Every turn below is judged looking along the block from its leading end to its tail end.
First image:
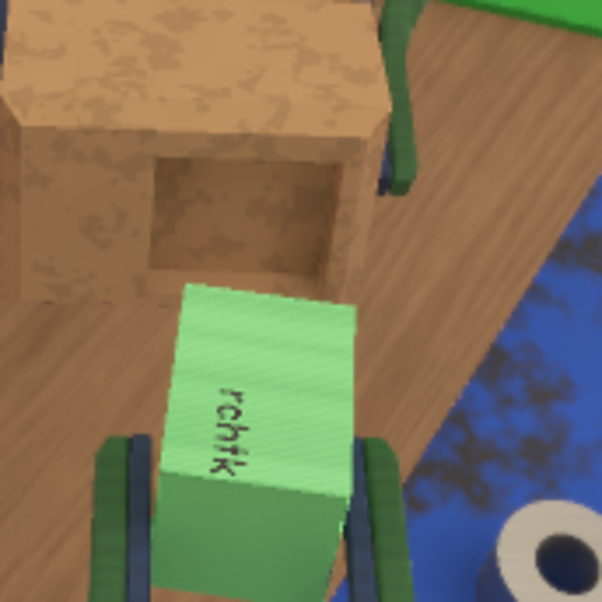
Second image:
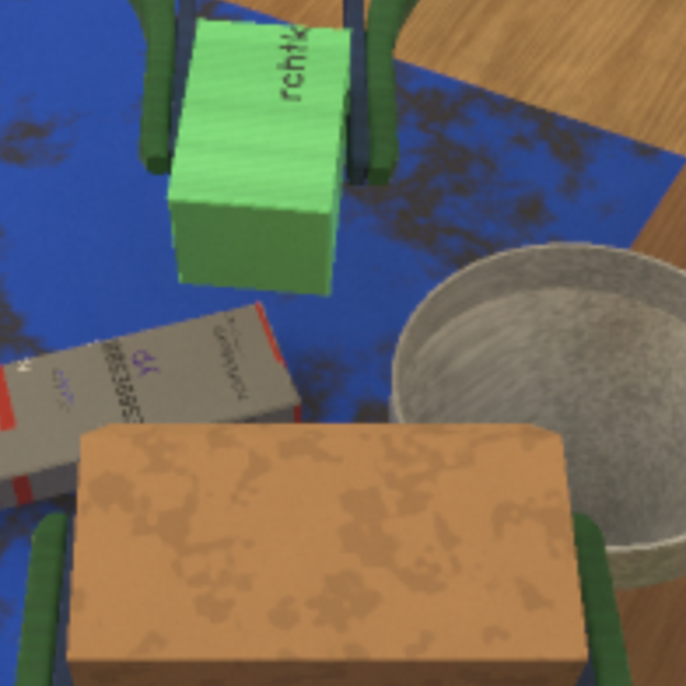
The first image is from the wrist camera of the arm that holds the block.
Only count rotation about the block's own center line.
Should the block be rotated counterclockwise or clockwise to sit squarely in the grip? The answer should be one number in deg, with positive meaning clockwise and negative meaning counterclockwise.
5
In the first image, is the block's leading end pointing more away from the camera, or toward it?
away
